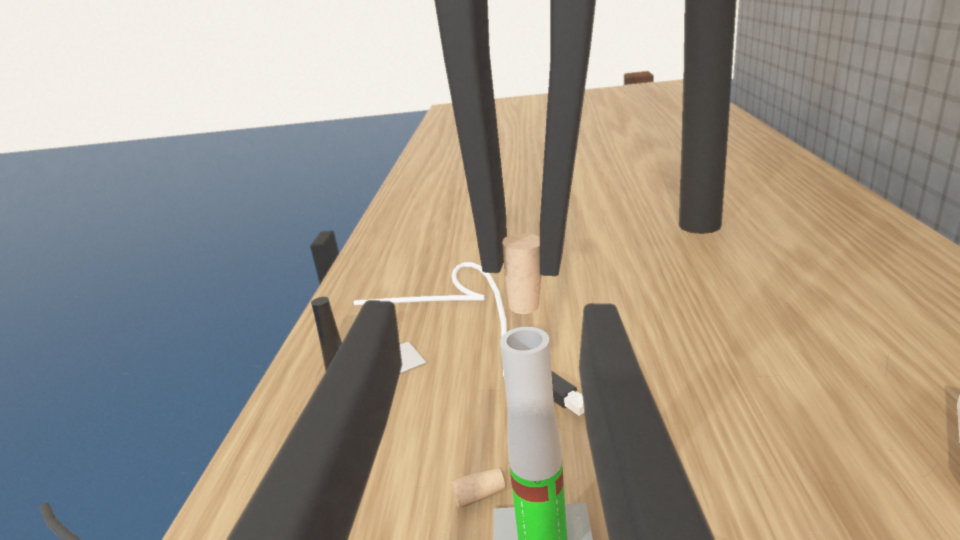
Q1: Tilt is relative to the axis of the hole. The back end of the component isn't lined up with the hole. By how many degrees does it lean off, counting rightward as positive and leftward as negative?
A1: +3°

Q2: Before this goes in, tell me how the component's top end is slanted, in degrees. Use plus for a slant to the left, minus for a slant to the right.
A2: -3°

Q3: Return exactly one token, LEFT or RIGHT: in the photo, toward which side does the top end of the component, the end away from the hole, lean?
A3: RIGHT

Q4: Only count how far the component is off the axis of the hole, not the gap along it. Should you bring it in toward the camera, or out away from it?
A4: In toward the camera

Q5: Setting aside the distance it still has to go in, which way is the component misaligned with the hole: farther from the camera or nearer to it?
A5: Farther

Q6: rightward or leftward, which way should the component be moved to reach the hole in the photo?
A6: leftward

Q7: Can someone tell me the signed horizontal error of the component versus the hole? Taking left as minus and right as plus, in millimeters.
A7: +1.0 mm

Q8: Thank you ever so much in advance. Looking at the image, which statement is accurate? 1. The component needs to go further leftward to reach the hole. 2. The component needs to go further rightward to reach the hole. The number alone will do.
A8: 1
